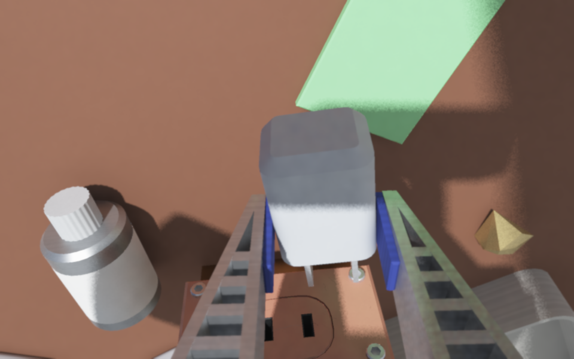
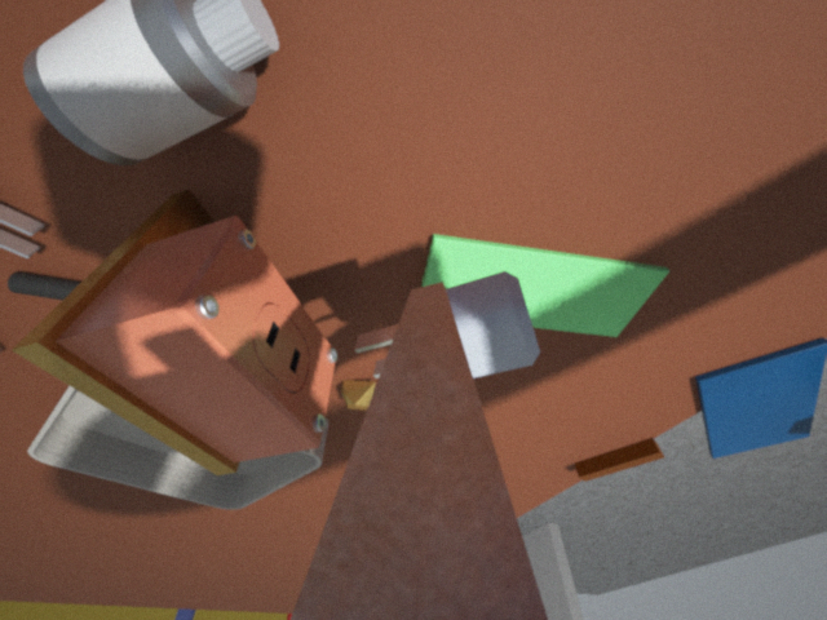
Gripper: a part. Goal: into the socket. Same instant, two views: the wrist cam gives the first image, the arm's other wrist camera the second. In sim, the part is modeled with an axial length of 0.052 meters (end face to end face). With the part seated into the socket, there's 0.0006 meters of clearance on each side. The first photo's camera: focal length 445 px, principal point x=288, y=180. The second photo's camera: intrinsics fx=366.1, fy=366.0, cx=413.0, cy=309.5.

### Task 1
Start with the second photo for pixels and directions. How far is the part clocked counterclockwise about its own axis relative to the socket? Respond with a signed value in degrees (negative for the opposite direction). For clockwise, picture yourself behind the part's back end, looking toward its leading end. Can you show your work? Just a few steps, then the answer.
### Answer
Across its leading end, its midline runs from x=355, y=342 to x=376, y=371
Matched to the socket, that would run from x=355, y=343 to x=376, y=369
So it's rolled about 4° clockwise
Answer: -4
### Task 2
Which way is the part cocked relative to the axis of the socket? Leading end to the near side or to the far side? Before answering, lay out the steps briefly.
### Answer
If it were straight, the part would be seen about 70° from end-on
It's seen about 64° from end-on
Its back end leans 70 - 64 = 6° to the near side, so its leading end points to the far side
Answer: far side
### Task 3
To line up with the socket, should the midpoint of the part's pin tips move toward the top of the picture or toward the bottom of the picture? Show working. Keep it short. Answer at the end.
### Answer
Leading end at x=366, y=357, socket at x=284, y=348
Gap along the axis ≈ 20.6 mm
Pushed straight in, it lands at x=308, y=370
Its miss has a component of 27.0 px toward the bottom of the picture
Scale that way ≈ 3.14 px/mm
Offset = 27.0 / 3.14 = 8.6 mm
Answer: up
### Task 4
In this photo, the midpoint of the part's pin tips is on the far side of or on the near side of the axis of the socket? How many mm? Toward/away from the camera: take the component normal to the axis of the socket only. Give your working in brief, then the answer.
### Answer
The second photo: leading end at x=366, y=357, socket at x=284, y=348
The first photo: leading end at x=332, y=275, socket at x=287, y=327
Let g be the gap along the axis, d the offset away from the second photo's camera, and s the offset downward in the second photo
s ≈ 8.6 mm
In the second photo it looks 23.4 mm out along the axis: 0.85 g + 0.52 d - 0.02 s = 23.4
In the first photo it looks 14.3 mm across the axis (right is positive): 0.72 d + 0.7 s = 14.3
Solving: g = 20.7 mm, d = 11.5 mm
Answer: far side, 11.5 mm
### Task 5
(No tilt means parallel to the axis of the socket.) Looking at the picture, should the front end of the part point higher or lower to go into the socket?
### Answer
higher
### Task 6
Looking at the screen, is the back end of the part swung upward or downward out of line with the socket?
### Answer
upward
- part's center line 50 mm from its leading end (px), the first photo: x=313, y=138
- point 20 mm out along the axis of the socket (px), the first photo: x=283, y=287
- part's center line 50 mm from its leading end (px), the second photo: x=521, y=316
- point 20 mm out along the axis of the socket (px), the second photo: x=344, y=333
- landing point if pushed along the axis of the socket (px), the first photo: x=332, y=317
